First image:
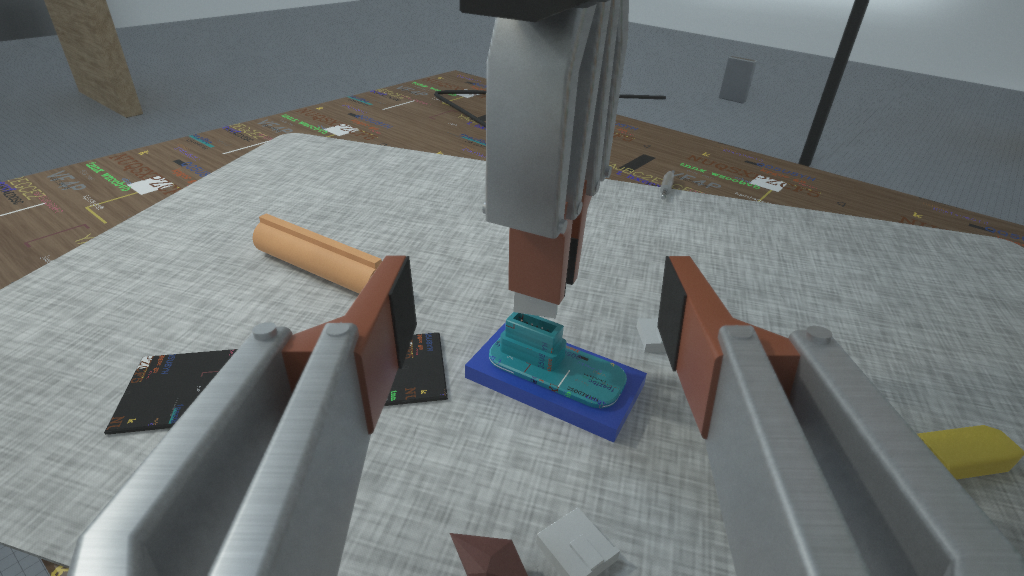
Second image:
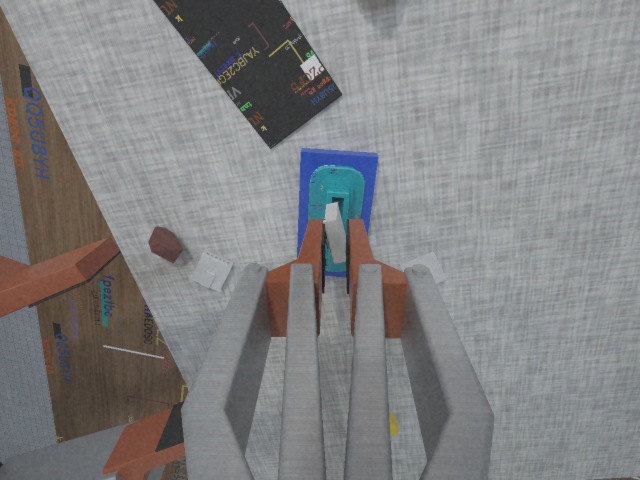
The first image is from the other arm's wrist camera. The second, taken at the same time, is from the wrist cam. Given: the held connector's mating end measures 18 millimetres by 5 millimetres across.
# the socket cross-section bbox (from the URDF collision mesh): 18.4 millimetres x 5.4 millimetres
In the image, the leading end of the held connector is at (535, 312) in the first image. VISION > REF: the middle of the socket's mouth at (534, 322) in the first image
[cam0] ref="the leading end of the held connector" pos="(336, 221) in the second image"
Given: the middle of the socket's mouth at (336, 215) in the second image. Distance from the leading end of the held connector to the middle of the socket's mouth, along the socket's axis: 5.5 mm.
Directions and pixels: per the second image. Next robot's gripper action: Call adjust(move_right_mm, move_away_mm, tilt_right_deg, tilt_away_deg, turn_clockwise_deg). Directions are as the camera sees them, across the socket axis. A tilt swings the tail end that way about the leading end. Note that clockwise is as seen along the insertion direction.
adjust(0.0, 0.0, 1, 0, 18)
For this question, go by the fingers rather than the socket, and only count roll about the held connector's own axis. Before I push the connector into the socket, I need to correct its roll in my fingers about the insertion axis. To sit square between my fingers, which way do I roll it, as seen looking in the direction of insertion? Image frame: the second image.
Clockwise
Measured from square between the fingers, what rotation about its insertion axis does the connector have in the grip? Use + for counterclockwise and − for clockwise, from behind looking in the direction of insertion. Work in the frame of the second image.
13°
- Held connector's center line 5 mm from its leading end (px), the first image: (536, 302)
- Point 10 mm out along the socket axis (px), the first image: (536, 303)
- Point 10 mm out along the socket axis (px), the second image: (336, 225)
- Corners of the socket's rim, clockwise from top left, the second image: (332, 197), (344, 197), (340, 233), (329, 233)
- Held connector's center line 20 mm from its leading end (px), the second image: (335, 242)
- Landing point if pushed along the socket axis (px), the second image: (336, 215)
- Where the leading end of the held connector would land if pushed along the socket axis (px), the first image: (534, 322)
